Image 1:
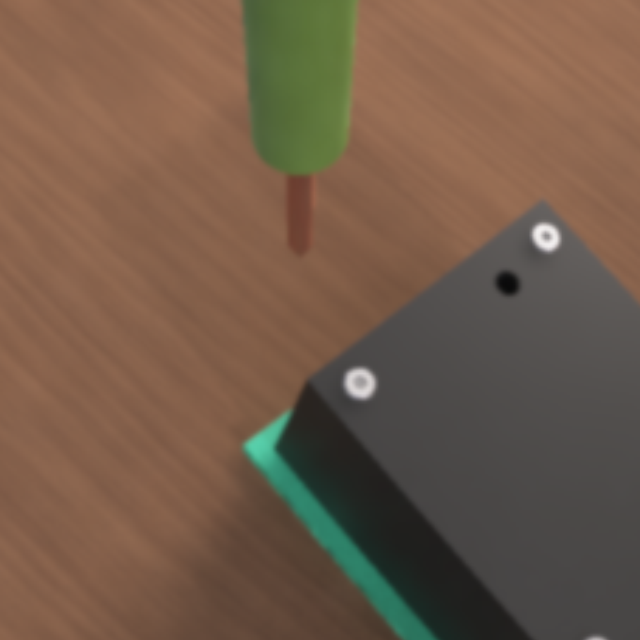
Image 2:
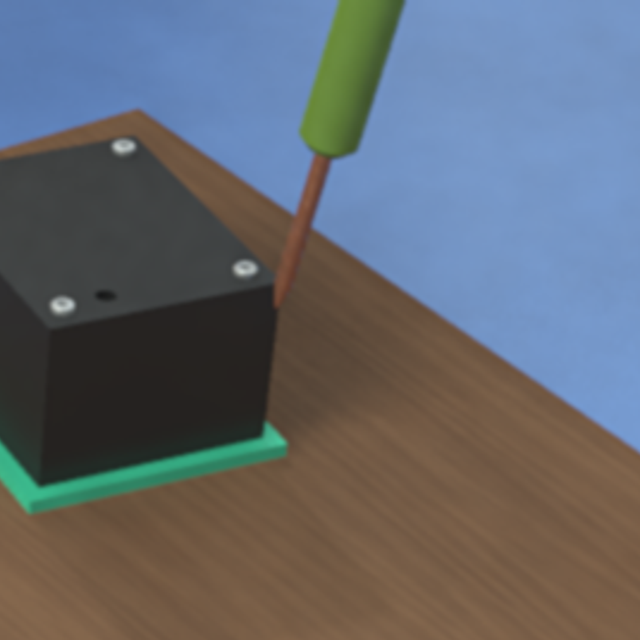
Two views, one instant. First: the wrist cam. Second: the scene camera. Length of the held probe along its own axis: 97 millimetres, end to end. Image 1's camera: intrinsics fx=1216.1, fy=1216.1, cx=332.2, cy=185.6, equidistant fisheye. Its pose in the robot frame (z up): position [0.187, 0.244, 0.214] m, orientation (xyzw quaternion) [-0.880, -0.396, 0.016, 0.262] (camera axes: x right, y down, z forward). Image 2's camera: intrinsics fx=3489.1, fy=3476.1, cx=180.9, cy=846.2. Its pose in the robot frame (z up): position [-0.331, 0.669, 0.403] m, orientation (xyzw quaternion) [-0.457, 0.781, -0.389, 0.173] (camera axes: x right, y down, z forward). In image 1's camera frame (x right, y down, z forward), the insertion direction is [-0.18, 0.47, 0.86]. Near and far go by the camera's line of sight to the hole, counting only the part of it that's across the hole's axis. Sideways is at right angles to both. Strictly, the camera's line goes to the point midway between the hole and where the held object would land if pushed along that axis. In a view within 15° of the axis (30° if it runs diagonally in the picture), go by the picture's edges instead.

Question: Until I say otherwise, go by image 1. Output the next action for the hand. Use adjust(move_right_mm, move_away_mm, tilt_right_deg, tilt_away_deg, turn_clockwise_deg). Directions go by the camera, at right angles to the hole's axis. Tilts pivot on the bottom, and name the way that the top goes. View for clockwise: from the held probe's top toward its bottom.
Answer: adjust(29.9, 16.2, 7, 6, 0)
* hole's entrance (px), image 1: x=507, y=283
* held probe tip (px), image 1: x=300, y=256
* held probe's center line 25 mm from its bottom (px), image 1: x=299, y=180
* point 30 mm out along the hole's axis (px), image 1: x=573, y=195
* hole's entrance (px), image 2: x=105, y=295
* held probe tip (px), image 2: x=276, y=307
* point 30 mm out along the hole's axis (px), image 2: x=116, y=160
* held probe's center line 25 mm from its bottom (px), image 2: x=310, y=198
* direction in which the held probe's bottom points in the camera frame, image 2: [-0.24, 0.74, 0.62]
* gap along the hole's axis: 4.5 mm
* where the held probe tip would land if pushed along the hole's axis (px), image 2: x=274, y=327
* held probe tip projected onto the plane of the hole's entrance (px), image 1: x=295, y=268

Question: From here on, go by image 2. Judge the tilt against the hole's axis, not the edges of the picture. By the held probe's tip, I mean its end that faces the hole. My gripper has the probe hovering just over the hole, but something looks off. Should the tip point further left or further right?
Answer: Further right.

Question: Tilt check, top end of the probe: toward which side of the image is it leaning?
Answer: Right
